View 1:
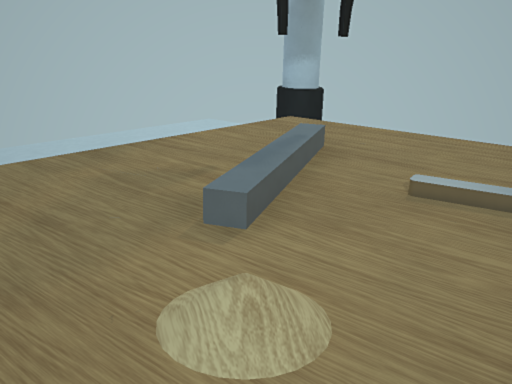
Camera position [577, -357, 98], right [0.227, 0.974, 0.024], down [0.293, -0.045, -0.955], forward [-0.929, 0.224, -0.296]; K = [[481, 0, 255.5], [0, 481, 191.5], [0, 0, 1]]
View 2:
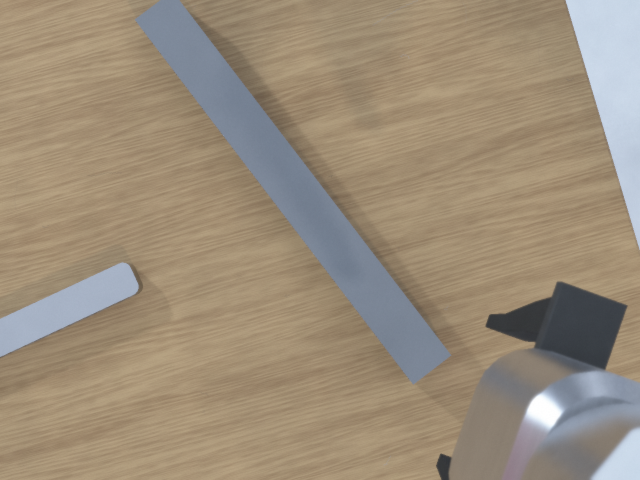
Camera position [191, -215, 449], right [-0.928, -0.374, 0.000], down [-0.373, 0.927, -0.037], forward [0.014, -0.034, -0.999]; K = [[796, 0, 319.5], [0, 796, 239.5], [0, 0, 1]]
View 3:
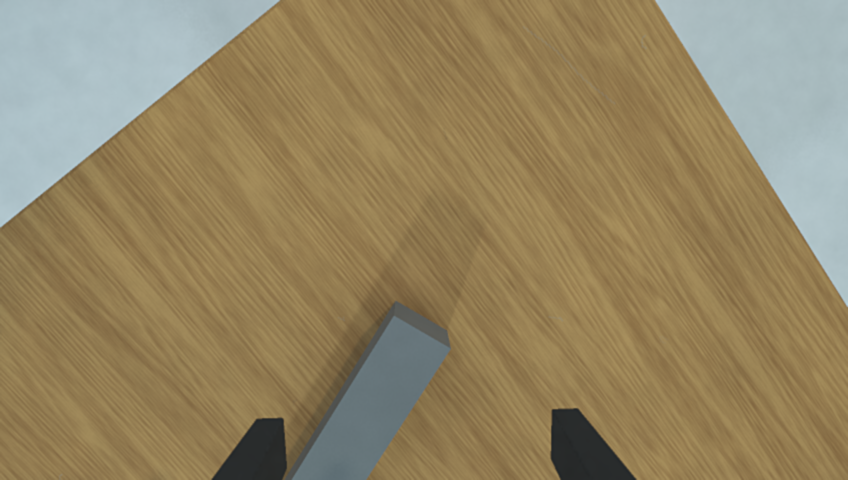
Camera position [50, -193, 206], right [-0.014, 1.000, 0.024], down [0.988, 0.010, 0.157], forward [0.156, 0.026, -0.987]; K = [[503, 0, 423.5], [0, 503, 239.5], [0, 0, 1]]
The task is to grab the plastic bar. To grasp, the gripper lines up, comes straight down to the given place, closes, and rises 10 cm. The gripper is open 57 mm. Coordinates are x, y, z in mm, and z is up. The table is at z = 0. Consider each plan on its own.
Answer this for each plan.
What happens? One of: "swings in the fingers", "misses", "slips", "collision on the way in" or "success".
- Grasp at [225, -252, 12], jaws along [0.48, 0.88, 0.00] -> success
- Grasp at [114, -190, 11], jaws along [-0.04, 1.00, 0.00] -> slips
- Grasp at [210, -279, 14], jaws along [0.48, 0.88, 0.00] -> collision on the way in
